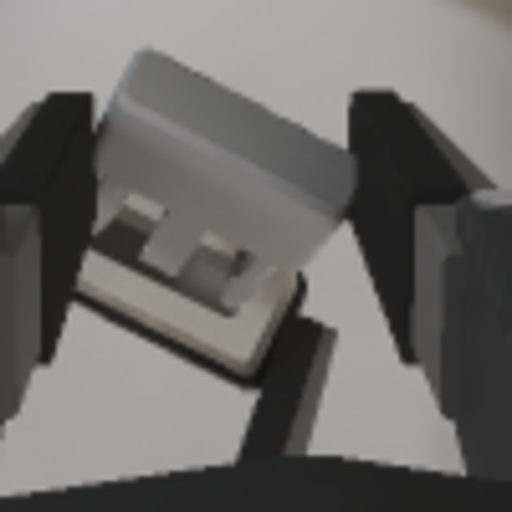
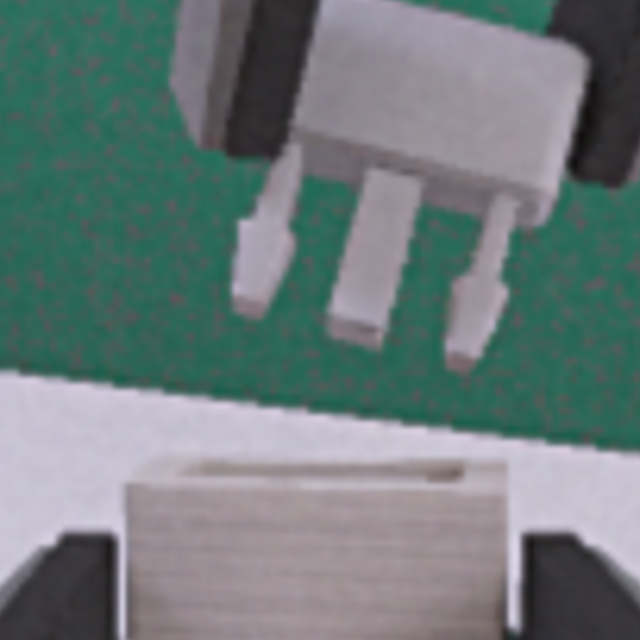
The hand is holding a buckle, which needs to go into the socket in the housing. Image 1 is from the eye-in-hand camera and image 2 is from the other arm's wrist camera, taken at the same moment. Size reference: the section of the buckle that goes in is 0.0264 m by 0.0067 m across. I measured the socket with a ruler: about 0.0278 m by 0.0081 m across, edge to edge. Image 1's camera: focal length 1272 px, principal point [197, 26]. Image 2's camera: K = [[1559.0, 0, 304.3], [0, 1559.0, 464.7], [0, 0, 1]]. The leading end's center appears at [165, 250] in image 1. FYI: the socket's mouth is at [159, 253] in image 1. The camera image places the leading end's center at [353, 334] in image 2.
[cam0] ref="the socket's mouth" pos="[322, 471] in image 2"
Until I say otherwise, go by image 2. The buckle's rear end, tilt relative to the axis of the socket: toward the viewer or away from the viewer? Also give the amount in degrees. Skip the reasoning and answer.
away, 21°

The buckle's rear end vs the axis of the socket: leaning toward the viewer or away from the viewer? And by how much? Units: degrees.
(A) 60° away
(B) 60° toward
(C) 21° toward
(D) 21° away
D

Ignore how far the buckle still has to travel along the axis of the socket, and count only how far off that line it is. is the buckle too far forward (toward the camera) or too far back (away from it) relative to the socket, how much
too far forward, 1.6 mm

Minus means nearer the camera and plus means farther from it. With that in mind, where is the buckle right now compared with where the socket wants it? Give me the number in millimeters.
-1.6 mm

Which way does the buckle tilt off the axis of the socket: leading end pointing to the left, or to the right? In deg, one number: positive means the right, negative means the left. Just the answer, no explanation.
-15

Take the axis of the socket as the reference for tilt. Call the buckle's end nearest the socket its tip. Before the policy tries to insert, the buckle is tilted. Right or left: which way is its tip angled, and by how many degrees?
Left, 15 degrees

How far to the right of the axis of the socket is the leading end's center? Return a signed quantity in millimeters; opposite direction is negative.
3.0

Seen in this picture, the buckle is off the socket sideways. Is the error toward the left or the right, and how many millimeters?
Toward the right, 3.0 mm

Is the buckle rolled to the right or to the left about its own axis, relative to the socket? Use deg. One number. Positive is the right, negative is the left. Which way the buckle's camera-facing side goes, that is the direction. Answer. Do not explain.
3

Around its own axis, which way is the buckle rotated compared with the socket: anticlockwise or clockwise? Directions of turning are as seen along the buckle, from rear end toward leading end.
anticlockwise

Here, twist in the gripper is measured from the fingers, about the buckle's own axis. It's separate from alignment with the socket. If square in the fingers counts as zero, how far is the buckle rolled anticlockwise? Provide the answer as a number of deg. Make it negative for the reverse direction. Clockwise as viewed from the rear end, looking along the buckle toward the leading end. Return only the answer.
-22
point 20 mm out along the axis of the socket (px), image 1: [143, 220]
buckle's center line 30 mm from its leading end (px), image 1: [237, 139]
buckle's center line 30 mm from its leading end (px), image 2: [432, 52]
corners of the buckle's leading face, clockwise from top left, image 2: [232, 293], [477, 357], [470, 374], [236, 313]
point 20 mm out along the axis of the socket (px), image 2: [321, 266]
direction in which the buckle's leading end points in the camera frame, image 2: [-0.27, 0.95, -0.18]
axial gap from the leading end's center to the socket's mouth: 13.6 mm
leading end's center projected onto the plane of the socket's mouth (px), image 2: [353, 474]
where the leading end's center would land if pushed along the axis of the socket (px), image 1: [175, 270]

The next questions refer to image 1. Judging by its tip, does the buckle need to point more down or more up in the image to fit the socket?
up

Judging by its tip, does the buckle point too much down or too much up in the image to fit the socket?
down
